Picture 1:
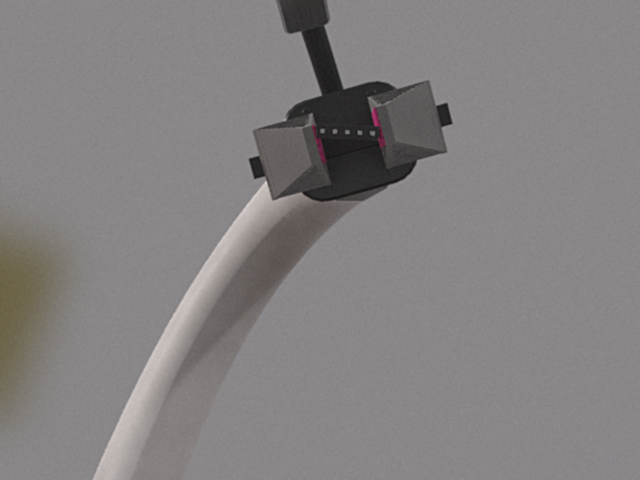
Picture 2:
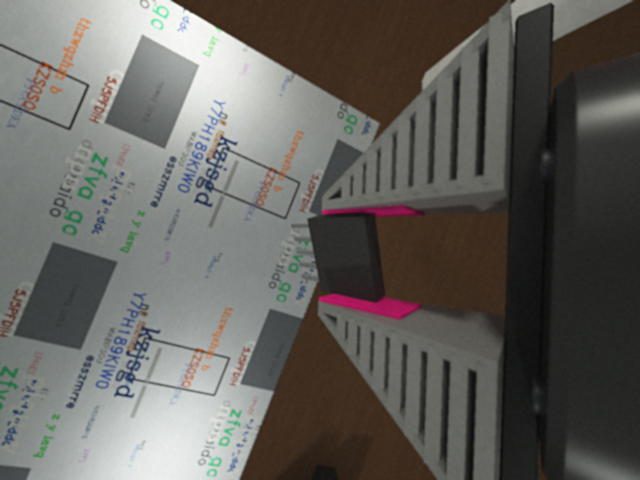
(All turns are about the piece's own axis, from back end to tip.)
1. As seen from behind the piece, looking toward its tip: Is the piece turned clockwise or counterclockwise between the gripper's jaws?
Counterclockwise

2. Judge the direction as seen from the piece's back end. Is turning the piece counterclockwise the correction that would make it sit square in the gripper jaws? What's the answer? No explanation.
No

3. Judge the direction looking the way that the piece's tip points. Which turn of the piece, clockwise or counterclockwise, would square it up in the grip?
Clockwise

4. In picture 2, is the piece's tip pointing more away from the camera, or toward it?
Away

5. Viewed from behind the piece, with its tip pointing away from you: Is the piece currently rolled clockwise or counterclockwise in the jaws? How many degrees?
Counterclockwise, 18 degrees
